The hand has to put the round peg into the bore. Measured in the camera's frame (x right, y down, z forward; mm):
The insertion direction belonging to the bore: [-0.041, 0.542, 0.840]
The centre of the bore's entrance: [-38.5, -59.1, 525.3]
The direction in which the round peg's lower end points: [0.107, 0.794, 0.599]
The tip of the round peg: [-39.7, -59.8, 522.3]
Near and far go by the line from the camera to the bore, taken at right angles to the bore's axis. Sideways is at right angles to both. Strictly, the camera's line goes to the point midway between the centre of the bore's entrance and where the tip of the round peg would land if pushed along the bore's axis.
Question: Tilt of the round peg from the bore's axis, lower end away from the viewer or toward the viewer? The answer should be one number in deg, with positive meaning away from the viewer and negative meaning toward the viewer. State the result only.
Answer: -21

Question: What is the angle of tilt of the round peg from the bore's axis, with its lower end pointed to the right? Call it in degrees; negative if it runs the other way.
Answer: 7

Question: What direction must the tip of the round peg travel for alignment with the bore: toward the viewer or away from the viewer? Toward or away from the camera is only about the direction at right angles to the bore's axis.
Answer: Away

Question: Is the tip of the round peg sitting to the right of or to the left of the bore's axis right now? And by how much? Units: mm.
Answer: 1.4 mm left
